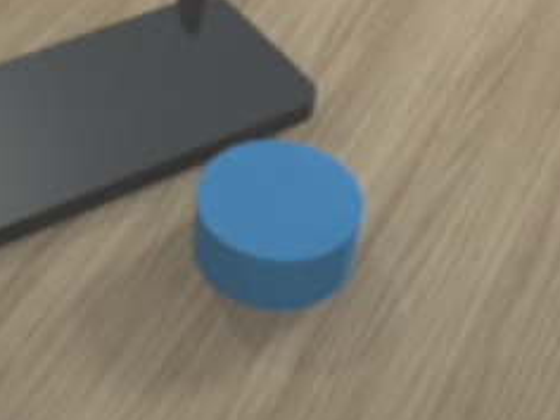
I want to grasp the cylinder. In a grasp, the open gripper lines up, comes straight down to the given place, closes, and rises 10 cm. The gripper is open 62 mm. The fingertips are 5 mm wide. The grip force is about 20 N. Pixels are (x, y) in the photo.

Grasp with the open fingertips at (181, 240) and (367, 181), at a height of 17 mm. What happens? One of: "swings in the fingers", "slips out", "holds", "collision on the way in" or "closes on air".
holds
